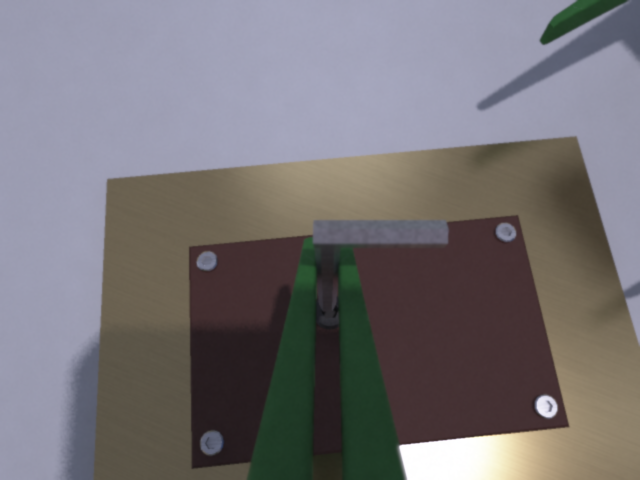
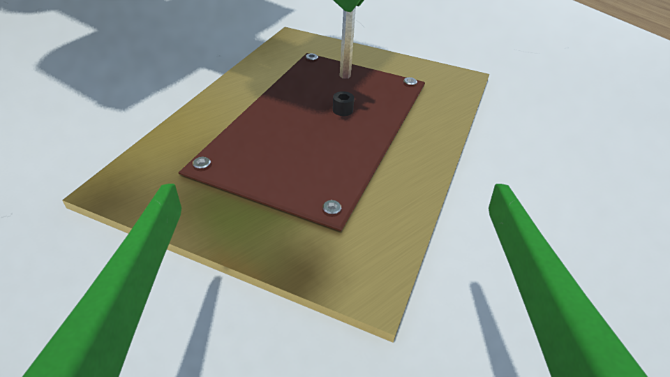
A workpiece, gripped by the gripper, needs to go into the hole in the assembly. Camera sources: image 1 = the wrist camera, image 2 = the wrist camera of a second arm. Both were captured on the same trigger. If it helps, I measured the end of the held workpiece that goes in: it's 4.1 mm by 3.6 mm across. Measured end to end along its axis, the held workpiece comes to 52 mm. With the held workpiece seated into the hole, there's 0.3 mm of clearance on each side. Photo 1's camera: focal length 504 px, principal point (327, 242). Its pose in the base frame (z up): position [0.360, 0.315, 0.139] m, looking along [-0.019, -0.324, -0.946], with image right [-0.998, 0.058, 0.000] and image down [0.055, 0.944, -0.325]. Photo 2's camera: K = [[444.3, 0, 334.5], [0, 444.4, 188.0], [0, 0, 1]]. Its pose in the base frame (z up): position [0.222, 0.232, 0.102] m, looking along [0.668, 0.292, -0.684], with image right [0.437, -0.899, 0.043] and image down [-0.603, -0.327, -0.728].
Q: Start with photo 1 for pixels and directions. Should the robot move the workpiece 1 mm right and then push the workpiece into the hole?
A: Not yet. Turn the workpiece 5.8° counterclockwise, as seen from its tail end. Then make that move, and push it straight in.
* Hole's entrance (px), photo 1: (329, 310)
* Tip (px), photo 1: (327, 304)
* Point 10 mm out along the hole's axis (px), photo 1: (329, 301)
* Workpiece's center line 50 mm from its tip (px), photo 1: (327, 233)
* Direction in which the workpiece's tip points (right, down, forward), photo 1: [0.00, 0.32, 0.95]
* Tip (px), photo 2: (345, 76)
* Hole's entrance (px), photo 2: (343, 97)
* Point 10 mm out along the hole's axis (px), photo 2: (345, 73)
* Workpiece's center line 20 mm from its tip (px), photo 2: (348, 23)
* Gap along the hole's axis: 8 mm
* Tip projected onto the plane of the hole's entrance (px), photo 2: (343, 96)
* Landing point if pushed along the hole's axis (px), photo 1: (327, 311)
